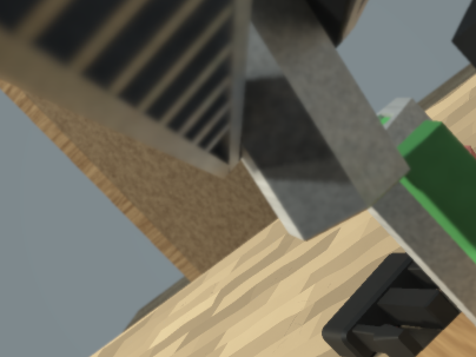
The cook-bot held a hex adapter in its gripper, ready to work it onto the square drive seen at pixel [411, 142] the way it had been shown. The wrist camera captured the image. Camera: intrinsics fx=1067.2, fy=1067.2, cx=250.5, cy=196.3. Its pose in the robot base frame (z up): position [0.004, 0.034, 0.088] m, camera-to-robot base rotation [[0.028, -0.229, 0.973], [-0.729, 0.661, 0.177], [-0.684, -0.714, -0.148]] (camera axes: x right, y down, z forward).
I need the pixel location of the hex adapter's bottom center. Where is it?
[349, 204]

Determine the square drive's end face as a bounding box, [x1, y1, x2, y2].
[381, 120, 443, 166]

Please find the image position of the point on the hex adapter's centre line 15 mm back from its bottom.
[293, 115]

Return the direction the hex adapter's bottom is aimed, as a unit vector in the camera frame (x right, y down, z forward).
[0.54, 0.83, 0.14]

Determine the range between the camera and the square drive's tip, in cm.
16.4 cm

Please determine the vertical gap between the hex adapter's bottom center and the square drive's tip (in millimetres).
2

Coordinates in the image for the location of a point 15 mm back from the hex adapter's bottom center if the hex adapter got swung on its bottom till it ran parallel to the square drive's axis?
[277, 128]

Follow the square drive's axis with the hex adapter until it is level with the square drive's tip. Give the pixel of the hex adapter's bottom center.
[357, 213]

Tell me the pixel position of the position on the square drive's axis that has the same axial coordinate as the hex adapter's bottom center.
[403, 133]

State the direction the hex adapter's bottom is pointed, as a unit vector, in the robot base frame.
[-0.04, 0.18, -0.98]

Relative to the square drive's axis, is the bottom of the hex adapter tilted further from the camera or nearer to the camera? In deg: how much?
1 deg nearer

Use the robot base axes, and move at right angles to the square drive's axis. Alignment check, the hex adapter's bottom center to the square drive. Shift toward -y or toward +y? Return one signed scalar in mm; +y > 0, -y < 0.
-12

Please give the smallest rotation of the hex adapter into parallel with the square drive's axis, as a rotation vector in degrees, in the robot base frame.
[-11, -2, 0]

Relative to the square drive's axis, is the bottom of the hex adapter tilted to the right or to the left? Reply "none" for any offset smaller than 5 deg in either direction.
Left

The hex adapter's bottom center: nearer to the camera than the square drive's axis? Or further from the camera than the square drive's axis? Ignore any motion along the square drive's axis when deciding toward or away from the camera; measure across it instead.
Nearer

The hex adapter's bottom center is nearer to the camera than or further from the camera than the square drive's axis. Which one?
Nearer

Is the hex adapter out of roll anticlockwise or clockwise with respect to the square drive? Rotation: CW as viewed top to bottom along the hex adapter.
Anticlockwise

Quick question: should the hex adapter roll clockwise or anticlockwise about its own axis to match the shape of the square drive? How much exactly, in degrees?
3 deg clockwise
